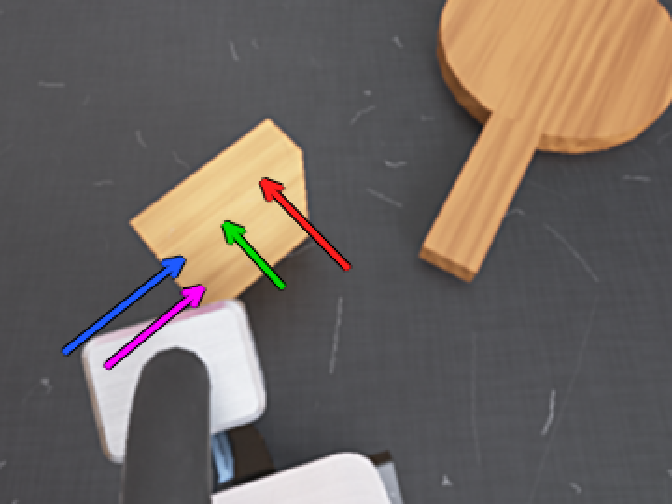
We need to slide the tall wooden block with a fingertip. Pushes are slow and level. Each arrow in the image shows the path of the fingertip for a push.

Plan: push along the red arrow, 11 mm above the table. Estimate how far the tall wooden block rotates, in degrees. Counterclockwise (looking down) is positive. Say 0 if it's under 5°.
36
